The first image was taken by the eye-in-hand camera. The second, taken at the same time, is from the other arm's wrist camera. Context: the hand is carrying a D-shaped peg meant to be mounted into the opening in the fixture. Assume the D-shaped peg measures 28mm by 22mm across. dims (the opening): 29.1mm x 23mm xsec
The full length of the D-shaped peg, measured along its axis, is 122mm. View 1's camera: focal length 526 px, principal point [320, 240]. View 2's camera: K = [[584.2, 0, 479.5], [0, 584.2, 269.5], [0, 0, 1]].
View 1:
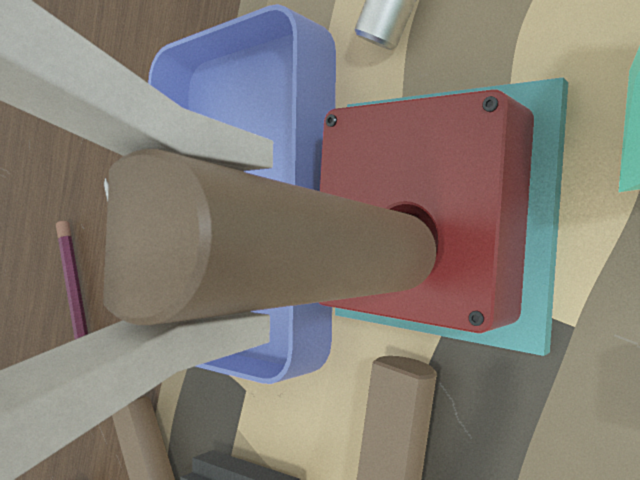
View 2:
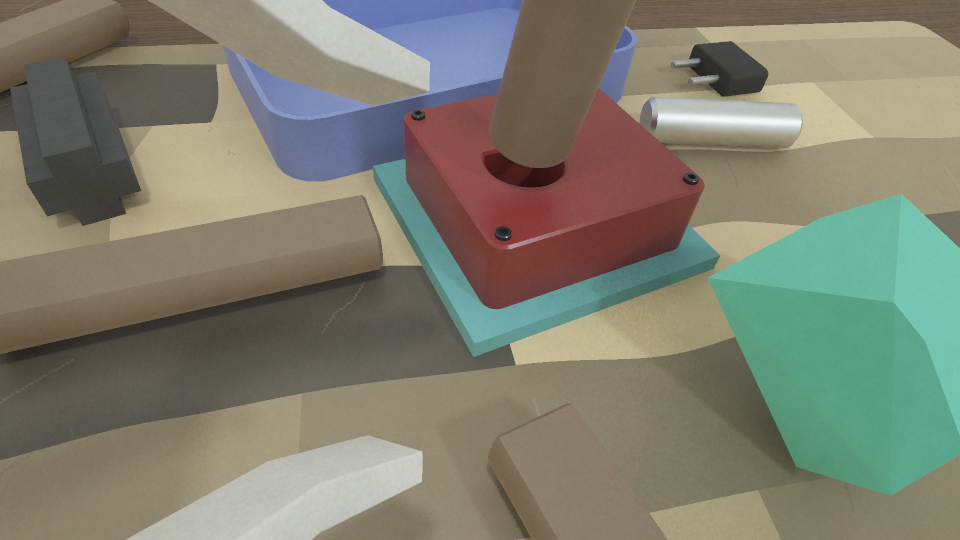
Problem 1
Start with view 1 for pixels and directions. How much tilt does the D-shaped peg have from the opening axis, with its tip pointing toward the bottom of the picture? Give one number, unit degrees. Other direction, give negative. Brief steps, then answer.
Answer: Tip at [398, 252]
50 mm back along its center line: [338, 248]
If it were straight, that would be at [309, 252]
The difference has a component of 4.8 px toward the top of the picture
At about 3.54 px/mm, that's 4.8 / 3.54 = 1.4 mm
Its back end leans asin(1.4 / 50) = 2° that way, so its tip points toward the bottom of the picture
=> 2
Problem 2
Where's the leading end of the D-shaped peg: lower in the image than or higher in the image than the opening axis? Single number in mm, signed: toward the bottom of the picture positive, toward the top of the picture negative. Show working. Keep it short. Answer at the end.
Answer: Tip at [398, 252], opening at [403, 240]
Gap along the axis ≈ 14.0 mm
Pushed straight in, it lands at [417, 252]
Its miss has a component of 10.9 px toward the bottom of the picture
Scale that way ≈ 2.59 px/mm
Offset = 10.9 / 2.59 = 4.2 mm
=> 4.2
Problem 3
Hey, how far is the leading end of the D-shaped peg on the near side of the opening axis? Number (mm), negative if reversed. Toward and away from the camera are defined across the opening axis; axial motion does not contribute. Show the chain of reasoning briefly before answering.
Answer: View 1: tip at [398, 252], opening at [403, 240]
View 2: tip at [529, 139], opening at [524, 159]
Let g be the gap along the axis, d the offset away from view 1's camera, and s the offset downward in view 1
s ≈ 4.2 mm
In view 1 it looks 1.4 mm out along the axis: 0.5 g + 0.86 d - 0.02 s = 1.4
In view 2 it looks 6.9 mm out along the axis: 0.81 g + 0.46 d - 0.36 s = 6.9
Solving: g = 14.0 mm, d = -6.4 mm
=> 6.4
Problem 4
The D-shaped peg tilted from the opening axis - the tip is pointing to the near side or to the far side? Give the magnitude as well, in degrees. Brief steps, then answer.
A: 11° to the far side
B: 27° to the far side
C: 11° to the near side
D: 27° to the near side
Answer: If it were straight, the D-shaped peg would be seen about 31° from end-on
It's seen about 20° from end-on
Its back end leans 31 - 20 = 11° to the near side, so its tip points to the far side
=> A
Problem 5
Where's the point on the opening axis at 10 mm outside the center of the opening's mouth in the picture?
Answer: [389, 240]
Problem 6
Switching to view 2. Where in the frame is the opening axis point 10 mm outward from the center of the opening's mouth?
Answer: [528, 136]
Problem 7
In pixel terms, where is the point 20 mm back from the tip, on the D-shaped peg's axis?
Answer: [546, 90]
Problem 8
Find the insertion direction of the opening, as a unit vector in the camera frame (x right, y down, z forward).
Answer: [-0.07, 0.68, 0.73]
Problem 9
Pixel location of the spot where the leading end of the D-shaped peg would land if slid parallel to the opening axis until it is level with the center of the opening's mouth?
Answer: [524, 173]
